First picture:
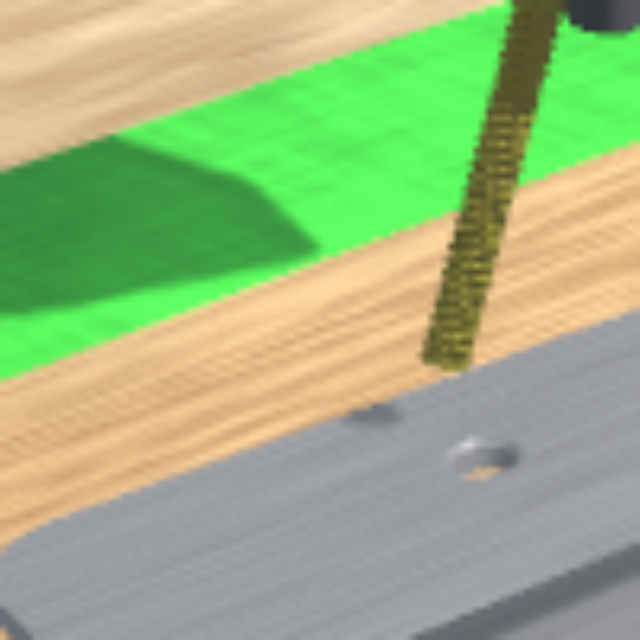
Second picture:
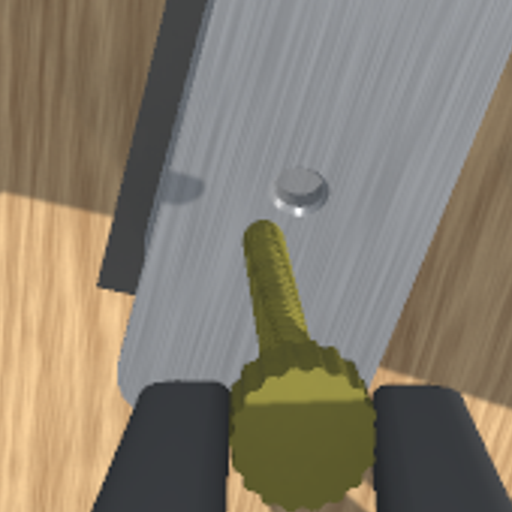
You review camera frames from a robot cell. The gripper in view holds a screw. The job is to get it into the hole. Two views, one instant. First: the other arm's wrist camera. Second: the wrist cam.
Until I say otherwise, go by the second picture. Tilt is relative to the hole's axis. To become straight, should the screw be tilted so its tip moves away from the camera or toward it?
It should be tilted so its tip moves toward the camera.
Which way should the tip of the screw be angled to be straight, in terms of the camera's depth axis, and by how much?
Toward the camera, 20°
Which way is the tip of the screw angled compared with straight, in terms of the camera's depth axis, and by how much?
Away from the camera, 20°
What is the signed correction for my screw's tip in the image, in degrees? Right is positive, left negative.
7°
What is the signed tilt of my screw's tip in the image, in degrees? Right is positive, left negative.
-7°
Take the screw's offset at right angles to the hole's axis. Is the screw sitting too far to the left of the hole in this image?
Yes
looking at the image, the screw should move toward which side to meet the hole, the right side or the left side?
the right side
